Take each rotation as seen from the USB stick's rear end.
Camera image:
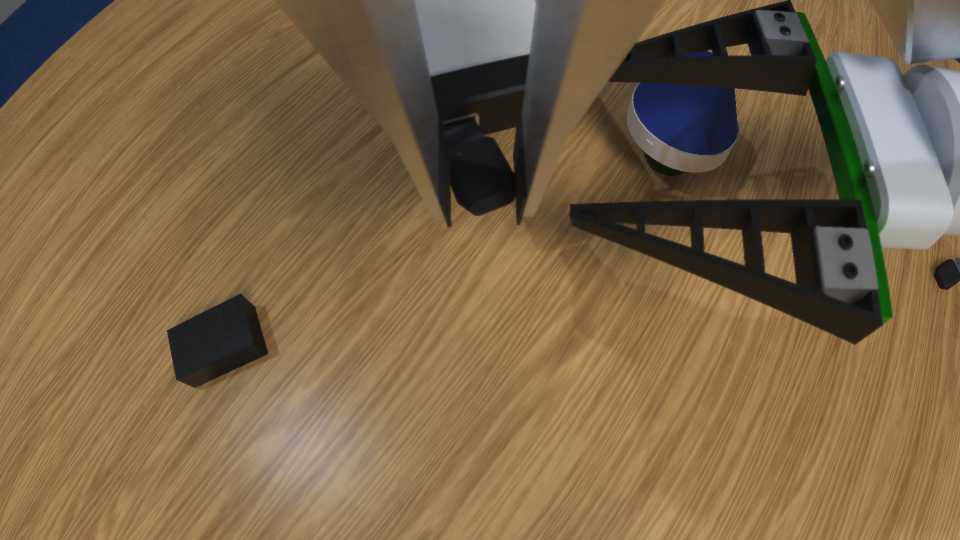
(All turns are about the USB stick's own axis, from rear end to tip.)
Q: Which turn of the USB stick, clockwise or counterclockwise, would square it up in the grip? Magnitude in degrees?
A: 14° clockwise
